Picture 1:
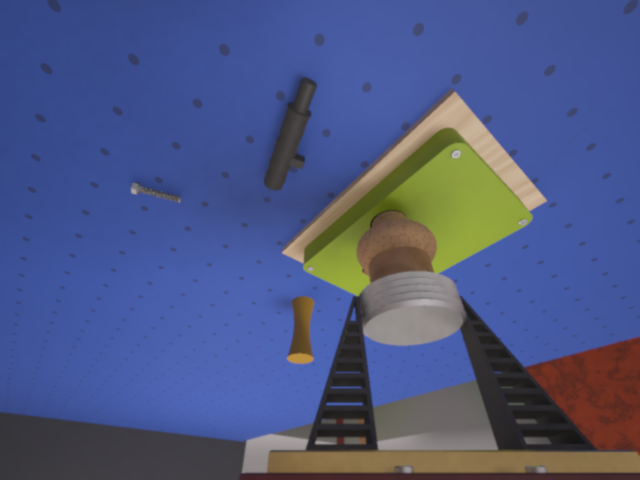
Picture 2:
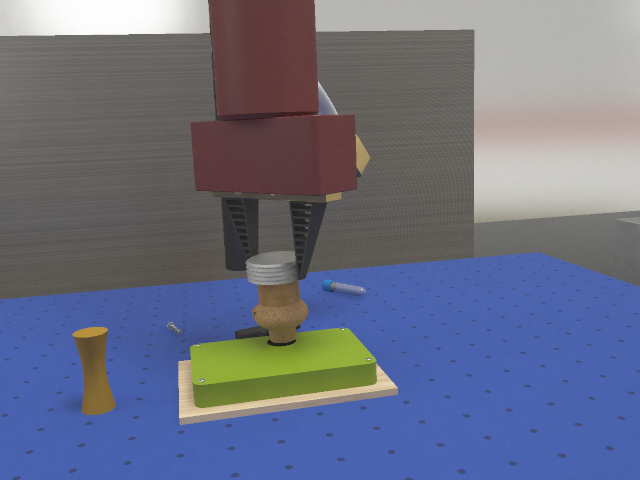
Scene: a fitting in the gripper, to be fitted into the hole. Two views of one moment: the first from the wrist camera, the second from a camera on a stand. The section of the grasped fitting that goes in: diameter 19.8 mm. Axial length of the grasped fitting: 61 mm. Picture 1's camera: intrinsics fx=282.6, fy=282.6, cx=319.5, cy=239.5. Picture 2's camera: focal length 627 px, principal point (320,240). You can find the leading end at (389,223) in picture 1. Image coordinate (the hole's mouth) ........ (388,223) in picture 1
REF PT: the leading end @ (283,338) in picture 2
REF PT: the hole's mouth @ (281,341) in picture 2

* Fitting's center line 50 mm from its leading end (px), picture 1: (407,304)
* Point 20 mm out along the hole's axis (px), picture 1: (395,250)
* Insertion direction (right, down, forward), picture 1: [0.00, -0.73, 0.69]
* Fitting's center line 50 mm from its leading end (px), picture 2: (277,272)
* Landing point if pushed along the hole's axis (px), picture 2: (283,340)
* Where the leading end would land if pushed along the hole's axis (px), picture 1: (389,221)

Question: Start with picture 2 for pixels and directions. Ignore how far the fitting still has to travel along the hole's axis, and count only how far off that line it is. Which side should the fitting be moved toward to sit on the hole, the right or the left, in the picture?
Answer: left

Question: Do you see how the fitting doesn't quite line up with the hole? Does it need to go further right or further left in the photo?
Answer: It needs to go further left.

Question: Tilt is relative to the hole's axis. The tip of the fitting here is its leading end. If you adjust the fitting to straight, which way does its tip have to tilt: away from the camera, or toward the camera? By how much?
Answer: Toward the camera, 1.7 degrees

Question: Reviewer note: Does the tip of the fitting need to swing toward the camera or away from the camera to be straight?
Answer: The tip needs to swing 1.7° toward the camera.

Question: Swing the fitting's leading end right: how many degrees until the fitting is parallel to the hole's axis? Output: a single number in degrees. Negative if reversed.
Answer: -2.1

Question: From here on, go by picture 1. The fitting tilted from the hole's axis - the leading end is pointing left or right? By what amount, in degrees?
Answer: Right, 1.2°

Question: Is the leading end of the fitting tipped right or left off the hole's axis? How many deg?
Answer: Right, 1.2°
